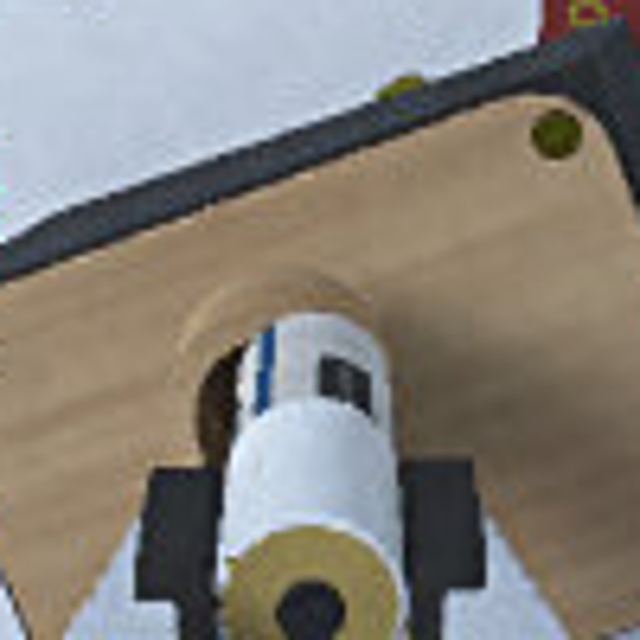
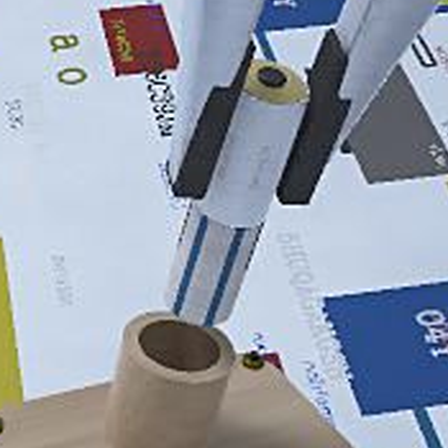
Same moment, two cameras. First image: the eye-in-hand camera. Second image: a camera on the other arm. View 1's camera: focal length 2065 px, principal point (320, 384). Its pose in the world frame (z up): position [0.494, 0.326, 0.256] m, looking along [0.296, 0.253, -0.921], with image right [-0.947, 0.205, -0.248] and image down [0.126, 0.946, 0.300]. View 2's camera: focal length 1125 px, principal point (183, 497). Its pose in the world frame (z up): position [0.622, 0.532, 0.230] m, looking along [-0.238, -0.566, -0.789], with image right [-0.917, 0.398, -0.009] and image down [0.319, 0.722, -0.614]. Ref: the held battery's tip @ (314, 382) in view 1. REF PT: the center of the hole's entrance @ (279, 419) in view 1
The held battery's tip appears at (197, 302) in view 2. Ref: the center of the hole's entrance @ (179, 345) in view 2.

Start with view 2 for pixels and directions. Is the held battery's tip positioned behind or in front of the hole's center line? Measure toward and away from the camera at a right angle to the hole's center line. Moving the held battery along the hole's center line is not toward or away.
behind

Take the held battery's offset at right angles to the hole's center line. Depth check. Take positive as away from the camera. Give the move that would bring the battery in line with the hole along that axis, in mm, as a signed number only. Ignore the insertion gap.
-6.2

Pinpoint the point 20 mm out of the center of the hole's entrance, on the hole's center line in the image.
(201, 261)

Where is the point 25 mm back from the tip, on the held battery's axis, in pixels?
(230, 201)

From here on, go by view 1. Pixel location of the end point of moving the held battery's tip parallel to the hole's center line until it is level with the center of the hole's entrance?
(314, 367)

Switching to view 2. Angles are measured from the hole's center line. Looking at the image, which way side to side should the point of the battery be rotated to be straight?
Right

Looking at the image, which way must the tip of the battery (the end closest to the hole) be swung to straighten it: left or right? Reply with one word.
right

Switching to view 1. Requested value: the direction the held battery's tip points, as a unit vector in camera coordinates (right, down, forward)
[0.00, -0.33, 0.94]

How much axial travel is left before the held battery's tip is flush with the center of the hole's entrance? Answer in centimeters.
0.68 cm

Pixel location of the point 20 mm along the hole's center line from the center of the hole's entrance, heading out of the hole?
(274, 472)

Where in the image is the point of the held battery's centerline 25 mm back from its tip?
(312, 479)

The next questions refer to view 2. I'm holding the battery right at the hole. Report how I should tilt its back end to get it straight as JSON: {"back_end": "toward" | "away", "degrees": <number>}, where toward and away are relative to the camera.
{"back_end": "away", "degrees": 6}

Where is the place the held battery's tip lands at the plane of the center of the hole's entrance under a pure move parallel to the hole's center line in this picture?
(190, 329)

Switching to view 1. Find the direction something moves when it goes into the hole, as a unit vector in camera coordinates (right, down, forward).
[0.00, -0.22, 0.98]
